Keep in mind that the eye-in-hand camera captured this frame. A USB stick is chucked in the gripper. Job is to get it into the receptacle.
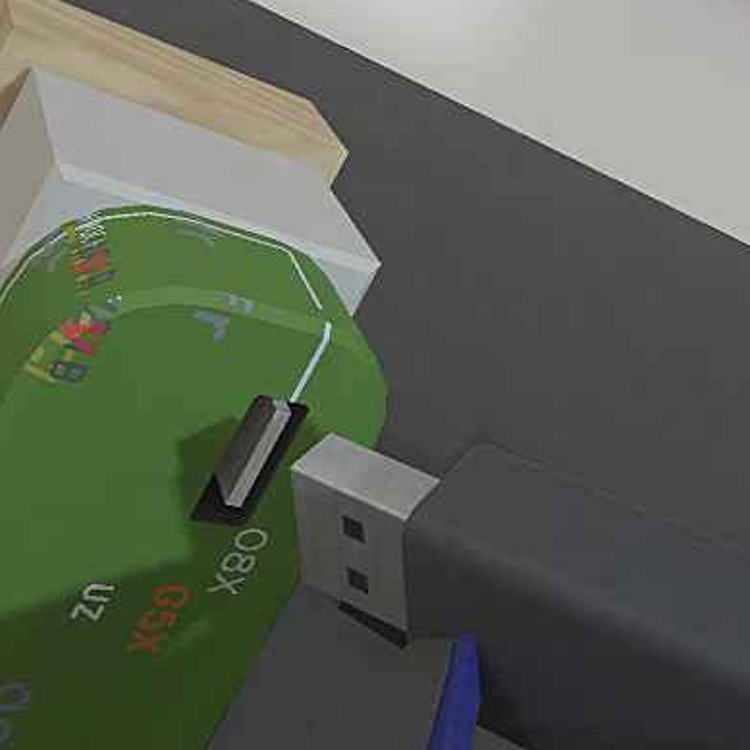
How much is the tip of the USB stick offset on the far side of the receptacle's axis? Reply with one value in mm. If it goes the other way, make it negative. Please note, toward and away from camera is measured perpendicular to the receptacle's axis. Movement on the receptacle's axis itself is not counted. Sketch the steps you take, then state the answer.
Leading end at (315, 507), receptacle at (250, 462)
Gap along the axis ≈ 12.4 mm
Pushed straight in, it lands at (277, 418)
Its miss has a component of 29.2 px towards the camera
Scale that way ≈ 9.48 px/mm
Offset = 29.2 / 9.48 = 3.1 mm
So: -3.1

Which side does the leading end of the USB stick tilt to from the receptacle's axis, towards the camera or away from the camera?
towards

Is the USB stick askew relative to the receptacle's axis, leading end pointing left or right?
left

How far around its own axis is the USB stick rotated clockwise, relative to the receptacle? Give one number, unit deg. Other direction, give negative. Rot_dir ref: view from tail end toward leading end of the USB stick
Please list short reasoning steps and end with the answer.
Across its leading end, its midline runs from (294, 526) to (335, 488)
Matched to the receptacle, that would run from (296, 510) to (333, 503)
So it's rolled about 34° counterclockwise
So: -34

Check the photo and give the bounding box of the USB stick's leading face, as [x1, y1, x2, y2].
[287, 429, 340, 582]

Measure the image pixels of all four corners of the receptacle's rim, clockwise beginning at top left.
(256, 393), (311, 406), (244, 528), (188, 519)

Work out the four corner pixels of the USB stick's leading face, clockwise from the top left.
(287, 466), (329, 429), (340, 544), (301, 582)

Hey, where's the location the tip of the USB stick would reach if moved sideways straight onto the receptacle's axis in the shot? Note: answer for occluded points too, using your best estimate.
(285, 555)
